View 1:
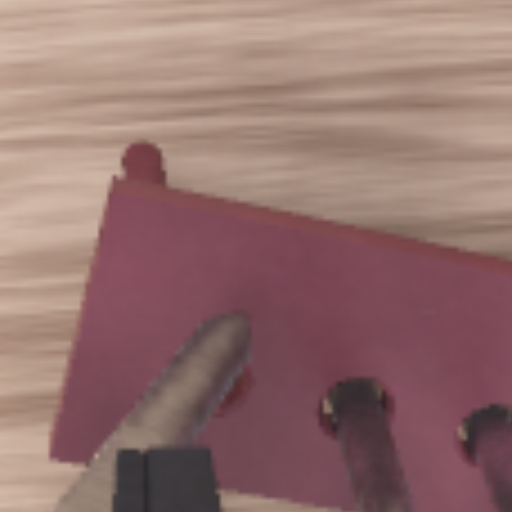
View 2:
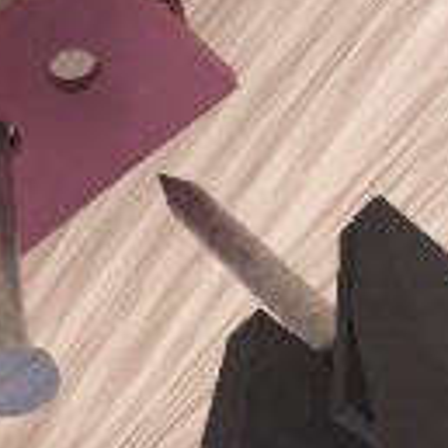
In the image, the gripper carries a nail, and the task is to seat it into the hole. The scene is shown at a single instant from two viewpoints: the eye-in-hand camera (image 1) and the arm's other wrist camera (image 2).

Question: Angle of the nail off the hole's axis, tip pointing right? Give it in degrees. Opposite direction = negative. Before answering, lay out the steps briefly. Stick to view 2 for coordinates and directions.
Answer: Tip at (160, 175)
30 mm back along its center line: (264, 273)
If it were straight, that would be at (195, 325)
The difference has a component of 77.0 px right
At about 7.89 px/mm, that's 77.0 / 7.89 = 9.8 mm
Its tail end leans asin(9.8 / 30) = 19° that way, so its tip points left
So: -19
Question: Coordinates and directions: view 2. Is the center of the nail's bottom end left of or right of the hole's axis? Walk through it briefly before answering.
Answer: Tip at (160, 175), hole at (73, 74)
Gap along the axis ≈ 12.7 mm
Pushed straight in, it lands at (149, 123)
Its miss has a component of 65.7 px right
Scale that way ≈ 6.68 px/mm
Offset = 65.7 / 6.68 = 9.8 mm
So: right
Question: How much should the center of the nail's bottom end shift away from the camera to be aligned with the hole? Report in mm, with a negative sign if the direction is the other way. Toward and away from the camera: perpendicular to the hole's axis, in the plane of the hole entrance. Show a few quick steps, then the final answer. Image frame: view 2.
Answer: View 2: tip at (160, 175), hole at (73, 74)
View 1: tip at (244, 315), hole at (212, 383)
Let g be the gap along the axis, d the offset away from view 2's camera, and s the offset to the right in view 2
s ≈ 9.8 mm
In view 2 it looks 16.4 mm out along the axis: 0.57 g + 0.82 d - 0.04 s = 16.4
In view 1 it looks -6.2 mm out along the axis: 0.51 g - 0.48 d - 0.72 s = -6.2
Solving: g = 12.7 mm, d = 11.7 mm
So: -11.7
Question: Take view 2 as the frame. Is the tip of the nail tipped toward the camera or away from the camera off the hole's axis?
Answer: away
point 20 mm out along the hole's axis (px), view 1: (228, 484)
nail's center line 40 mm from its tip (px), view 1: (120, 484)
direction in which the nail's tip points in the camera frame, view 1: [0.35, -0.36, 0.87]
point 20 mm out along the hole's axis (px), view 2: (85, 158)
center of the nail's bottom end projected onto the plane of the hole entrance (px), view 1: (232, 260)
